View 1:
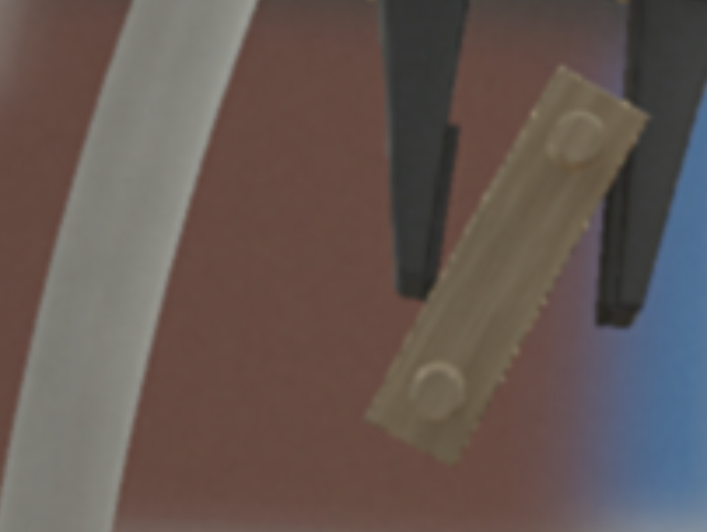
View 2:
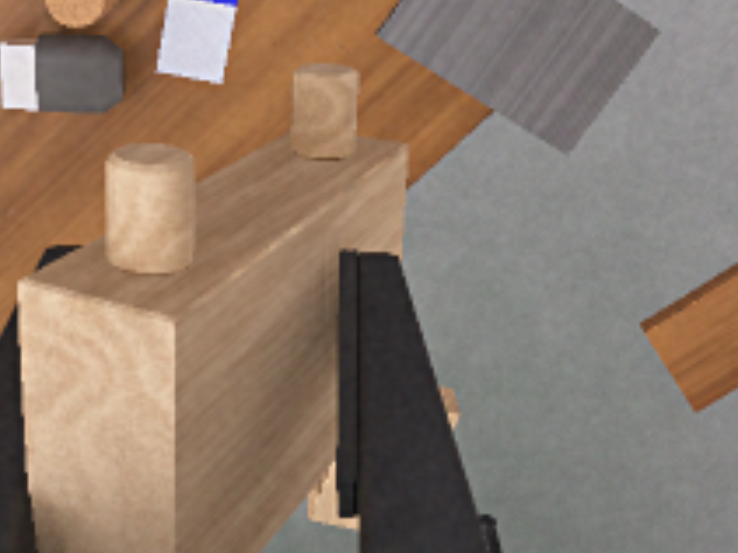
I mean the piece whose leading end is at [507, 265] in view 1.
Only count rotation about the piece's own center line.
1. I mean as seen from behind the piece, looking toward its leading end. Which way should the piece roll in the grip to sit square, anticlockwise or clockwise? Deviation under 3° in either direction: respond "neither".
clockwise
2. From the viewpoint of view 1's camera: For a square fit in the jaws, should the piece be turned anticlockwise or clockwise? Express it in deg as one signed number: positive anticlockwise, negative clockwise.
21
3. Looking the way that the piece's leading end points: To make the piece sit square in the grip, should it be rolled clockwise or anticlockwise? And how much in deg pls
21° clockwise
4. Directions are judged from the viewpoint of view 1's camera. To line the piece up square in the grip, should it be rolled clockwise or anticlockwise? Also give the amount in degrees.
21° anticlockwise
